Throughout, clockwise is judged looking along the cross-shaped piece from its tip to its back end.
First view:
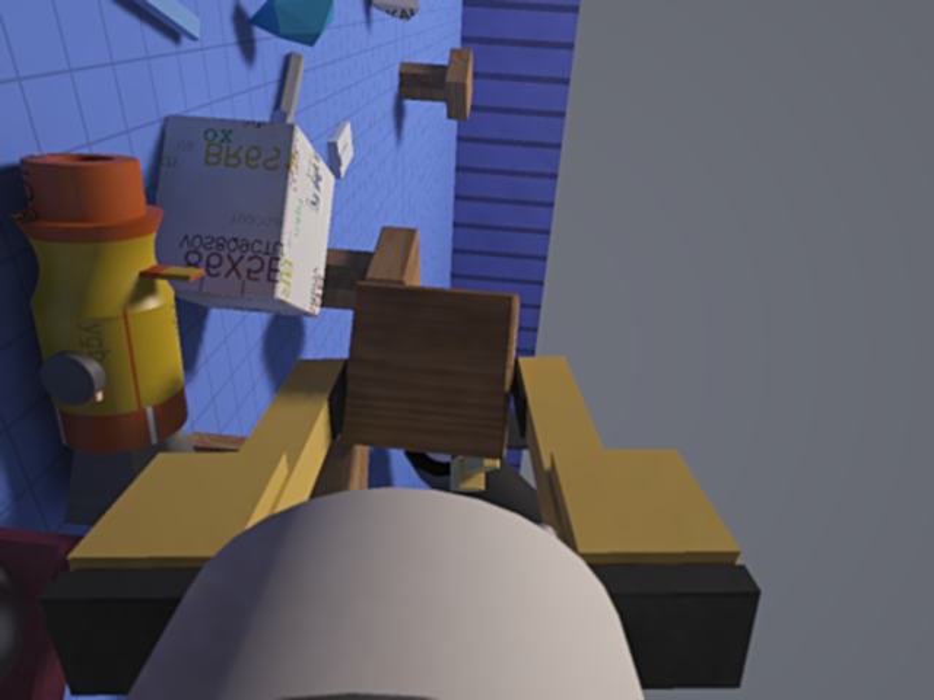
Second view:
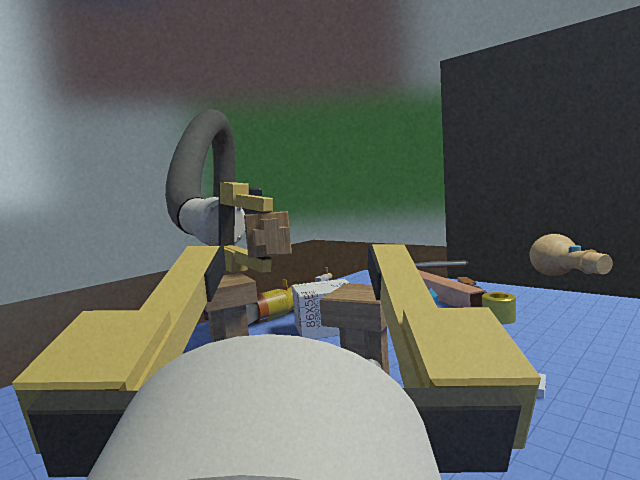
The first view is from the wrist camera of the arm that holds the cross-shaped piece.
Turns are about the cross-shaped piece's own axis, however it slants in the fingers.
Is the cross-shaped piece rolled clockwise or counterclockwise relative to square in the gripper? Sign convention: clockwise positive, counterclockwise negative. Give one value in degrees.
-6

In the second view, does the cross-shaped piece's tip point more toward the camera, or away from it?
toward

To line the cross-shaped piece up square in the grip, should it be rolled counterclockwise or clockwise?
clockwise
